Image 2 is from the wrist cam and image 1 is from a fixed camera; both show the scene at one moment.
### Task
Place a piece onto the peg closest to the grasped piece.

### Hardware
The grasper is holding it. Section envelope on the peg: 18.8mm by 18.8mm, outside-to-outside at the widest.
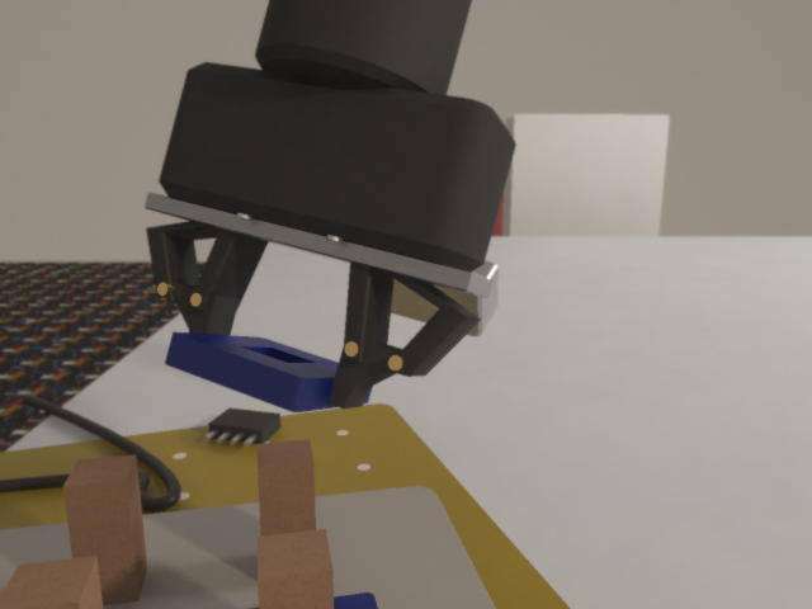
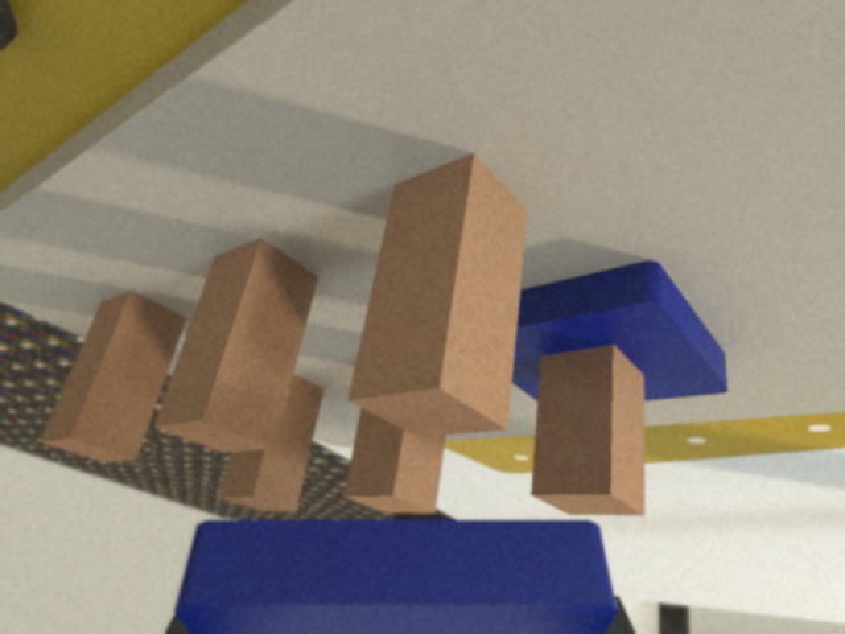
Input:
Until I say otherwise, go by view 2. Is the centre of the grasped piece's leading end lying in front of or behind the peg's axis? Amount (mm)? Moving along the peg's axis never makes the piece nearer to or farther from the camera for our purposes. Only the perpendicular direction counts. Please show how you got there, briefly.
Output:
View 2: leading end at [402, 597], peg at [427, 415]
View 1: leading end at [272, 384], peg at [284, 452]
Let g be the gap along the axis, d the offset away from view 2's camera, and s the offset to the right in view 2
s ≈ 0.4 mm
In view 2 it looks 27.7 mm out along the axis: 0.95 g + 0.31 d = 27.7
In view 1 it looks 22.7 mm out along the axis: 0.9 g - 0.34 d - 0.27 s = 22.7
Solving: g = 27.4 mm, d = 5.4 mm
Answer: 5.4 mm behind
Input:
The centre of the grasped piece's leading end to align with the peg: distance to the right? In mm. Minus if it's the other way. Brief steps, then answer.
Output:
Leading end at [402, 597], peg at [427, 415]
Gap along the axis ≈ 27.3 mm
Pushed straight on, it lands at [428, 425]
Its miss has a component of 2.3 px to the right
Scale that way ≈ 5.96 px/mm
Offset = 2.3 / 5.96 = 0.4 mm
Answer: -0.4
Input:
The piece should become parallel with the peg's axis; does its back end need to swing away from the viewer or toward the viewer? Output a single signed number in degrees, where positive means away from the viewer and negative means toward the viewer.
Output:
18
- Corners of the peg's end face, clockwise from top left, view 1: [257, 443], [309, 439], [313, 462], [257, 467]
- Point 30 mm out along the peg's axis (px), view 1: [281, 372]
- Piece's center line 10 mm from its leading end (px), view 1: [279, 355]
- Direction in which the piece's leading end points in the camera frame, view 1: [-0.26, 0.97, 0.02]
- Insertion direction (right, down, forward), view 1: [0.00, 0.97, 0.23]
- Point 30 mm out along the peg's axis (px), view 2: [397, 615]
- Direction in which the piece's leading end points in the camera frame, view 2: [0.00, -0.72, 0.70]
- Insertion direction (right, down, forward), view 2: [0.15, -0.88, 0.45]
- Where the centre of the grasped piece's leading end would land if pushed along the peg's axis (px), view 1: [275, 459]
